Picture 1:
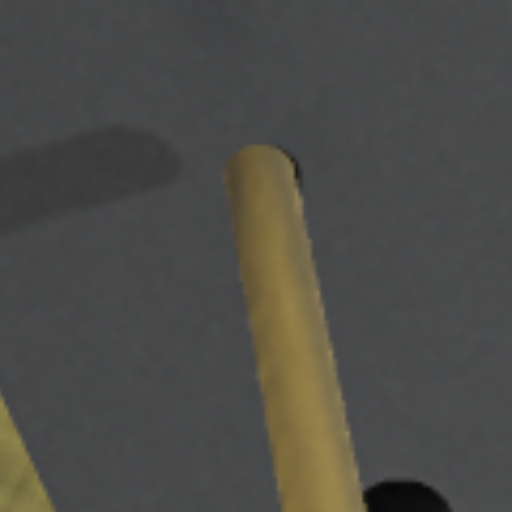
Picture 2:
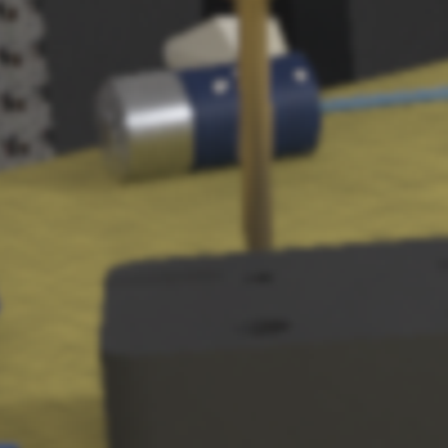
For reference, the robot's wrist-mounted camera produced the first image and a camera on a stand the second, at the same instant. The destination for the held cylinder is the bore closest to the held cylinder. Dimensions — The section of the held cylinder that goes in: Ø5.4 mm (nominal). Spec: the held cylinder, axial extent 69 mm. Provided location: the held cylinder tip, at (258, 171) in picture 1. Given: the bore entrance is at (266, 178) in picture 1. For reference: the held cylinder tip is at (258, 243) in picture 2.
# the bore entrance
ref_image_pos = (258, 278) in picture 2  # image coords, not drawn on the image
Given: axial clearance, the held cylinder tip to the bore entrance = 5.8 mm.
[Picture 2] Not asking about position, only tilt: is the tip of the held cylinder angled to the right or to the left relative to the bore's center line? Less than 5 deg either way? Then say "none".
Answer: none
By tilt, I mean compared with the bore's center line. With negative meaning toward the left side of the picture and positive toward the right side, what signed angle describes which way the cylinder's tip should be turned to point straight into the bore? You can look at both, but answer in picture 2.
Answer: +2°
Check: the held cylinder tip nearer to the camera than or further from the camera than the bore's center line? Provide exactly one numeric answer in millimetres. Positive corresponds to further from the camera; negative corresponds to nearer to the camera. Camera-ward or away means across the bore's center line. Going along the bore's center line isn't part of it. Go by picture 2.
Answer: +2.4
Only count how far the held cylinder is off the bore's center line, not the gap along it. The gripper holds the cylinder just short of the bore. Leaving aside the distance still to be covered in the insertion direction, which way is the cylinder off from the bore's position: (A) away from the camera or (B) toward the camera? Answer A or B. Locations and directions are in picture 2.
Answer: A
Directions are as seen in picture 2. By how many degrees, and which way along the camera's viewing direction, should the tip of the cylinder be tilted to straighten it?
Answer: 21° toward the camera
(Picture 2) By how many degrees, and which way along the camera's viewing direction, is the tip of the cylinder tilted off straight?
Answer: 21° away from the camera
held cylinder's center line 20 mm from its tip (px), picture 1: (290, 340)
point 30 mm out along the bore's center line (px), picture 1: (244, 313)
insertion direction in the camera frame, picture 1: [0.00, -0.46, 0.89]
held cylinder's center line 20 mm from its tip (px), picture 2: (255, 151)
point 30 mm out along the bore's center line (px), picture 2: (245, 115)
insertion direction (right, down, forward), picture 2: [0.09, 0.97, 0.23]
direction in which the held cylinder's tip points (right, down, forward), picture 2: [0.05, 0.82, 0.57]
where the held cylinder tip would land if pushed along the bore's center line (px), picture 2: (260, 274)
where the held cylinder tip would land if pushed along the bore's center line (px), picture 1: (262, 149)
